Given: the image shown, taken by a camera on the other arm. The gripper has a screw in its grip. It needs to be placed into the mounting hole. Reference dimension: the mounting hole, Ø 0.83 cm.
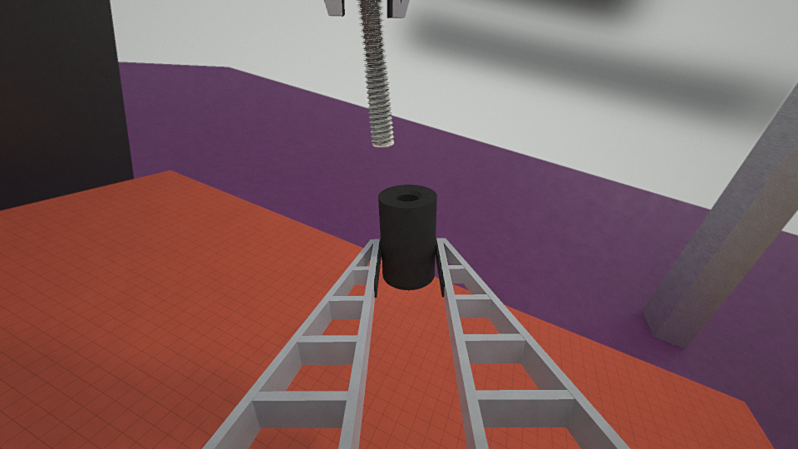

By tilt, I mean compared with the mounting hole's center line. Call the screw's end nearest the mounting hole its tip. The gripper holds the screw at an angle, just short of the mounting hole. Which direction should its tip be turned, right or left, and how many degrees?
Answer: Left, 2.9 degrees
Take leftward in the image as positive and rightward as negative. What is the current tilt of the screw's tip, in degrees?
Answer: -2.9°
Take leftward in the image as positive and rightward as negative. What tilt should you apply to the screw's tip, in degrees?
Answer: 2.9°
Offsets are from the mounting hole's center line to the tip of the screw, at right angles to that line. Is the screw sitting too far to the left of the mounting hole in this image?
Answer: Yes
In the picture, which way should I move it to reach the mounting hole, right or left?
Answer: right
